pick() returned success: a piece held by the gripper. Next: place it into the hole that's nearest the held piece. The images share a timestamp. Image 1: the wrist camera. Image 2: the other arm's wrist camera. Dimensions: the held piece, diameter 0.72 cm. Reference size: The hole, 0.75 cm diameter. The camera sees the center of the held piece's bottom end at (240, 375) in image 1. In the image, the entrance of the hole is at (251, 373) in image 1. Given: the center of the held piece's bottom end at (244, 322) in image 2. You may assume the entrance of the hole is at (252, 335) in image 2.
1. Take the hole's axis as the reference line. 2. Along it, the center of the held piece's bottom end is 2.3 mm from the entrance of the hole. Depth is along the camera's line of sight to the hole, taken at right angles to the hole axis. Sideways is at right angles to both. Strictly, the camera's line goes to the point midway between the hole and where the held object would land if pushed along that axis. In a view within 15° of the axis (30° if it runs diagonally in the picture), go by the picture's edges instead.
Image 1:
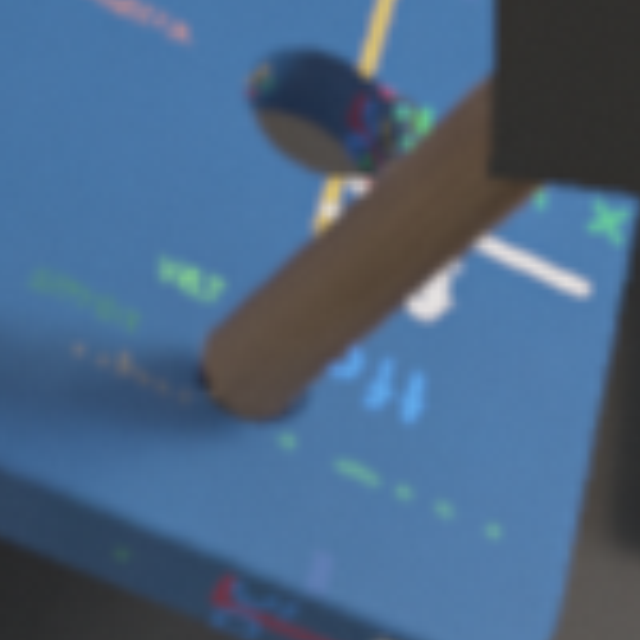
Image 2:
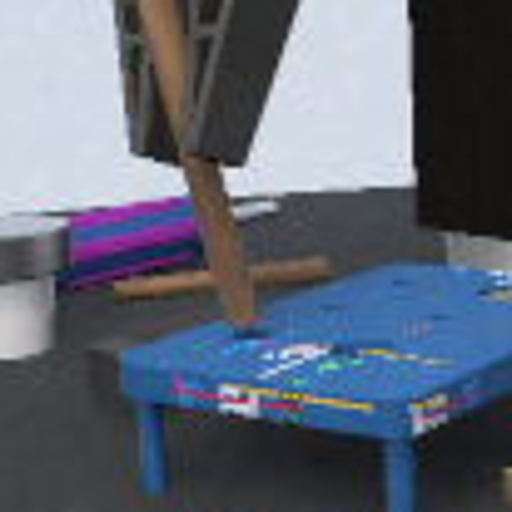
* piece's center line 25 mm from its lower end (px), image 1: (468, 174)
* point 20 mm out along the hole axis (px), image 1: (362, 176)
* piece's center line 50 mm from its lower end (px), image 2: (179, 88)
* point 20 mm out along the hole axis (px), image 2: (244, 237)
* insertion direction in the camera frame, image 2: [0.06, 0.95, 0.32]
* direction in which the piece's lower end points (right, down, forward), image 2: [0.22, 0.85, 0.48]
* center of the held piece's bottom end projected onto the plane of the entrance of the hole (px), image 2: (245, 332)
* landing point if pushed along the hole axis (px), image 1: (229, 395)
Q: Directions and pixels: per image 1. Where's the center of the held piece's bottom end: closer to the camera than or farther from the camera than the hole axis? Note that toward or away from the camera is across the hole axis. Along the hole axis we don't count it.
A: closer
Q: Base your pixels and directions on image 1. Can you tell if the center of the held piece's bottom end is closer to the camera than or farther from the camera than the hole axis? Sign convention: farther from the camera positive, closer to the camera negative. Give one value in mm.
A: -3
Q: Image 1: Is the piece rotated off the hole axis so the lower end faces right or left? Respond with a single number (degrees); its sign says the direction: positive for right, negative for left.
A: -14
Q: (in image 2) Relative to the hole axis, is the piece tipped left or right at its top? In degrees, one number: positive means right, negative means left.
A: -10
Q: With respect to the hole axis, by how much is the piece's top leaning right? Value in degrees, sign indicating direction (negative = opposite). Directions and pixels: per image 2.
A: -10
